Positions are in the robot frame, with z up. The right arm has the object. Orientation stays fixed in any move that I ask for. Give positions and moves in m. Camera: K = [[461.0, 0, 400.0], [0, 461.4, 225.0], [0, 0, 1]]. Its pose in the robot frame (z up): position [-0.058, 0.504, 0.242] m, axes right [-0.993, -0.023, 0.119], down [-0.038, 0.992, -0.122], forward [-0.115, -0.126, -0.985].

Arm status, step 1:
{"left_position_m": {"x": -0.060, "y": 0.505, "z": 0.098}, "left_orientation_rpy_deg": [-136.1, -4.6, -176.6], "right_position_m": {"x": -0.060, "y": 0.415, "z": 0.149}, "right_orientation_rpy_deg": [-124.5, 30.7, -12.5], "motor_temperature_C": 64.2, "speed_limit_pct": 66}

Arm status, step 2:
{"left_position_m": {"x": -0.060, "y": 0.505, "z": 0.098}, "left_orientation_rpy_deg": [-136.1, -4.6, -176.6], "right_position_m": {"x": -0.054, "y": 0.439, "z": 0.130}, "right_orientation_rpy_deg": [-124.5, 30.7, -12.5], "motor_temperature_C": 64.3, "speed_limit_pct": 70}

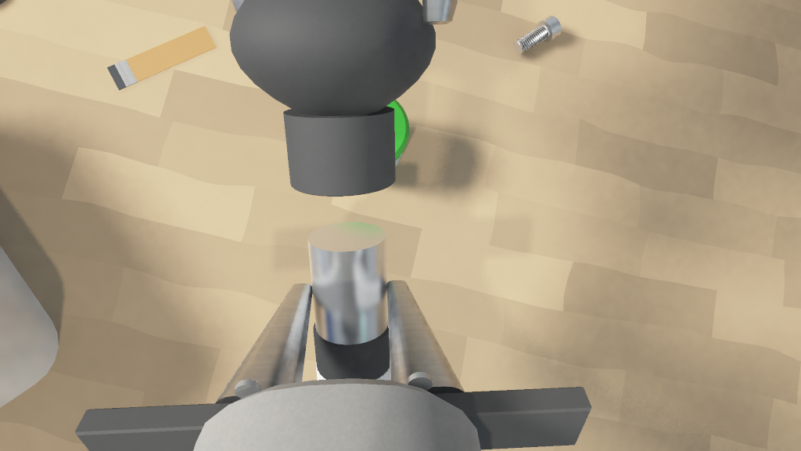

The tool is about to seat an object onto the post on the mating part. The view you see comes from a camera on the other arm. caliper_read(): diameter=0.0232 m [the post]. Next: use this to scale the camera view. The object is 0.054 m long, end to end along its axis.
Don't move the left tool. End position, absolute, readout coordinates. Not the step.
{"x": -0.060, "y": 0.505, "z": 0.098}
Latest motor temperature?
64.3 C
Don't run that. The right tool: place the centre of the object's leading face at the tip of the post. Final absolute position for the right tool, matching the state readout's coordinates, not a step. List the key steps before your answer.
Now at {"x": -0.054, "y": 0.439, "z": 0.130}
Move by {"x": -0.002, "y": 0.015, "z": -0.008}
x: -0.054 - 0.002 = -0.056
y: 0.439 + 0.015 = 0.454
z: 0.130 - 0.008 = 0.122
So: {"x": -0.056, "y": 0.454, "z": 0.122}
